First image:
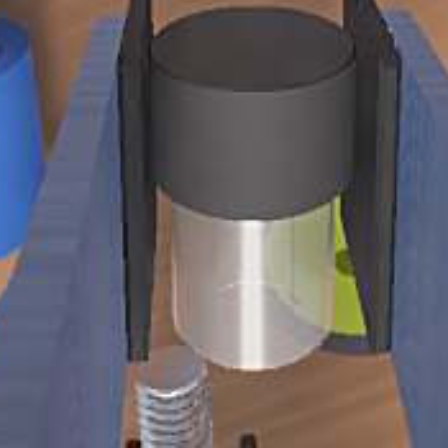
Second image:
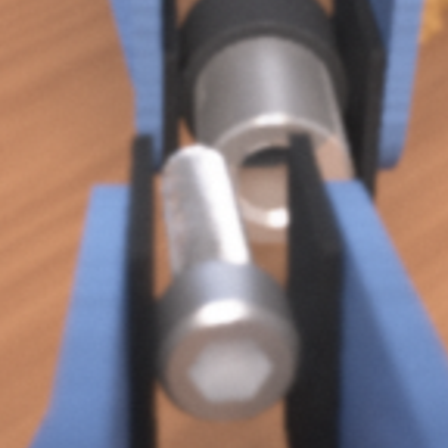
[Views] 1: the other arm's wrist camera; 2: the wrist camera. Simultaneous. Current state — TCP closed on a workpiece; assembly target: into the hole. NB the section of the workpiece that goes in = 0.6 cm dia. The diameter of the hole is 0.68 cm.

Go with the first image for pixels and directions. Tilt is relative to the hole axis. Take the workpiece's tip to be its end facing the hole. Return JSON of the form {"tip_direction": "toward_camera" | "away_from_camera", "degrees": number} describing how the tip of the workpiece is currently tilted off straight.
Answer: {"tip_direction": "away_from_camera", "degrees": 4}
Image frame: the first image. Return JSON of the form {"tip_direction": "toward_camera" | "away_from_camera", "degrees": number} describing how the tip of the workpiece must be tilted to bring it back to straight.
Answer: {"tip_direction": "toward_camera", "degrees": 4}
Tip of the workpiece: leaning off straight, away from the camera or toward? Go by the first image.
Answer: Away
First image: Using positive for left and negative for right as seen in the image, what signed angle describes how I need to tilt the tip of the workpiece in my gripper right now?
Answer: -4°
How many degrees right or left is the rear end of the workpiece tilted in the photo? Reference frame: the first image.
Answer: 4° right.
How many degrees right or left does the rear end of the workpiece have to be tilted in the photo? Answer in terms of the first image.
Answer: 4° left.
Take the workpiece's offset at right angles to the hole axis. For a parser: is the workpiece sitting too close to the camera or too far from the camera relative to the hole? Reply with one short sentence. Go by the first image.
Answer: It is too close to the camera.
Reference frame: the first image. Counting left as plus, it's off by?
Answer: 6.7 mm
